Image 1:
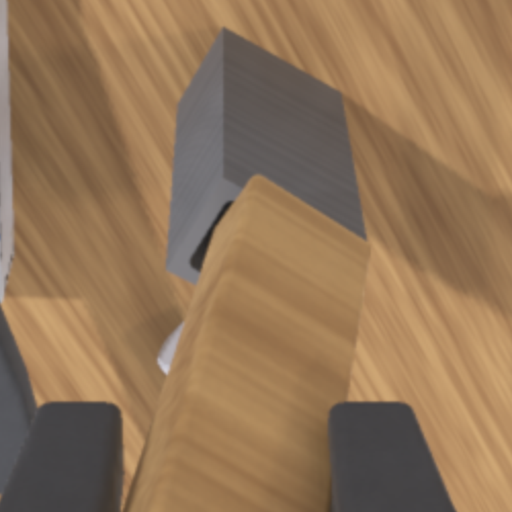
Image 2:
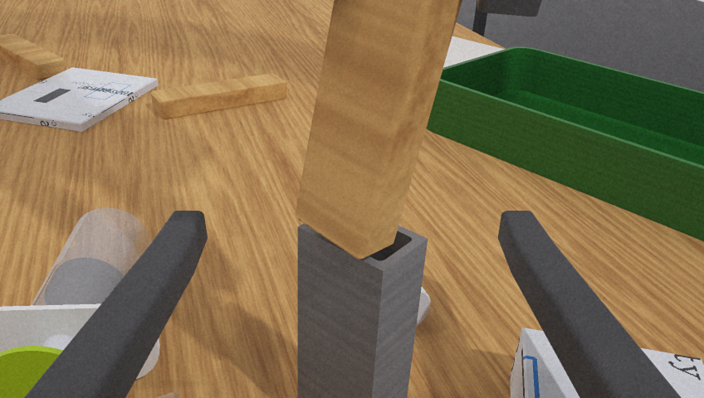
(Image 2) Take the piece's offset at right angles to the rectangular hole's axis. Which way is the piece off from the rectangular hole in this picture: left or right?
left

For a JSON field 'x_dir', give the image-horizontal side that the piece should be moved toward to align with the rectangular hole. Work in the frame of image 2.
right

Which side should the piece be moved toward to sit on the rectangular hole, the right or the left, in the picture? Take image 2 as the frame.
right

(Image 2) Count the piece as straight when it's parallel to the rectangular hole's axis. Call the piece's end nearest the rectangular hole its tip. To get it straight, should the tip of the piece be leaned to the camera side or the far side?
Lean it 1.9° to the far side.

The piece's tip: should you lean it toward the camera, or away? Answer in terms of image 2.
away

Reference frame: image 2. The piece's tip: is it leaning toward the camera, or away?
toward

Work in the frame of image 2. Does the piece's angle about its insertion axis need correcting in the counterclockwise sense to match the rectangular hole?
Yes.

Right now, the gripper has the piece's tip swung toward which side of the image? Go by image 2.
Left

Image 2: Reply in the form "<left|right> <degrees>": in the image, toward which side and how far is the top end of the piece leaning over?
right 9.0

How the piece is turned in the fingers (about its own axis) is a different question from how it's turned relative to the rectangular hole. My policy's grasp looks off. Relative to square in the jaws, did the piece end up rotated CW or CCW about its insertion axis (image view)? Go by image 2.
CW

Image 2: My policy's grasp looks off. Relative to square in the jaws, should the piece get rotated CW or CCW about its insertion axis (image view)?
CCW

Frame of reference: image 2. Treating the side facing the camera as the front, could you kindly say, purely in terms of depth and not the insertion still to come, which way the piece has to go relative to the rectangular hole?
Toward the back

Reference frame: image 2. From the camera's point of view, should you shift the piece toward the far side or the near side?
The far side
